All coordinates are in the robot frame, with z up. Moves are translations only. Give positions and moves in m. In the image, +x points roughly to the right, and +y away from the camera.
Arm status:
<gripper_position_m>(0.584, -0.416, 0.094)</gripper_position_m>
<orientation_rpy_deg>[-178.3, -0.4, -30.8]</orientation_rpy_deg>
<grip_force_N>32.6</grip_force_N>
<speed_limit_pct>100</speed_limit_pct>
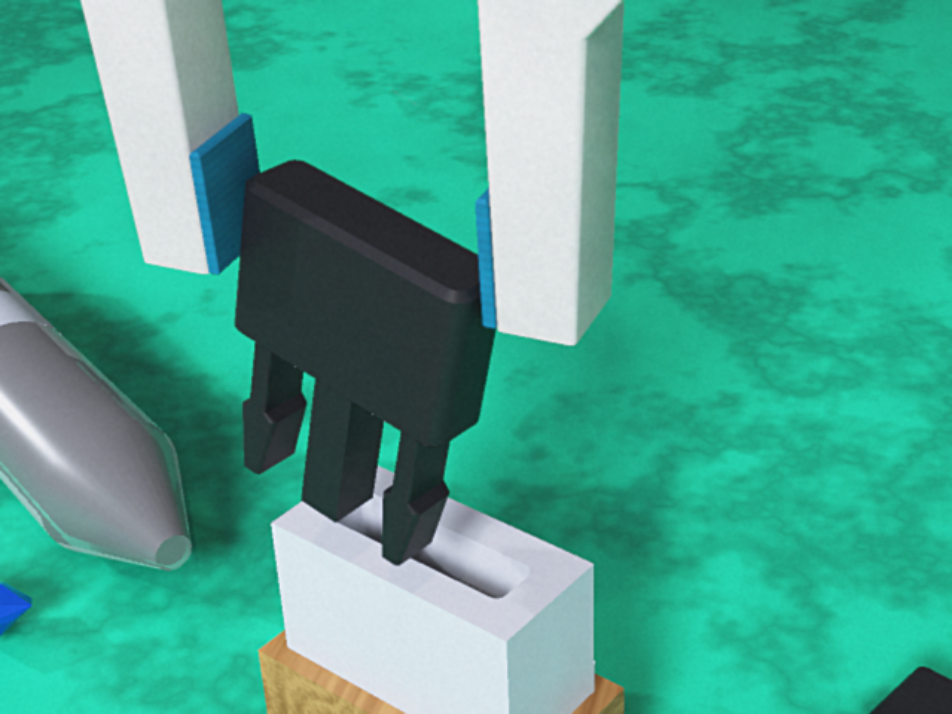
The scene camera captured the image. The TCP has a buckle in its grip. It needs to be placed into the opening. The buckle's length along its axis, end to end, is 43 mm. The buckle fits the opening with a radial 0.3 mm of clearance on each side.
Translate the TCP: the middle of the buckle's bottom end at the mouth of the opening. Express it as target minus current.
(0.012, 0.006, -0.013)
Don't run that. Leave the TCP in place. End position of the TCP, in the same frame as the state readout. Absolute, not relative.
(0.584, -0.416, 0.094)
